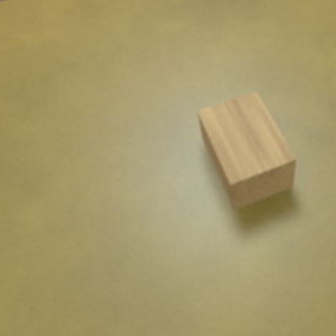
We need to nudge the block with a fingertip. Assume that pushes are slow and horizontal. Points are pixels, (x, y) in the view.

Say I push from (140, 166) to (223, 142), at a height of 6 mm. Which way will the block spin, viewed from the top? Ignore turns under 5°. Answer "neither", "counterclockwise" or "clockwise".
clockwise

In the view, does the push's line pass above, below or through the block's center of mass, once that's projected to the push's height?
Above it

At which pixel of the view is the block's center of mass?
(245, 148)

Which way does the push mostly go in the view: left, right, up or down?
right
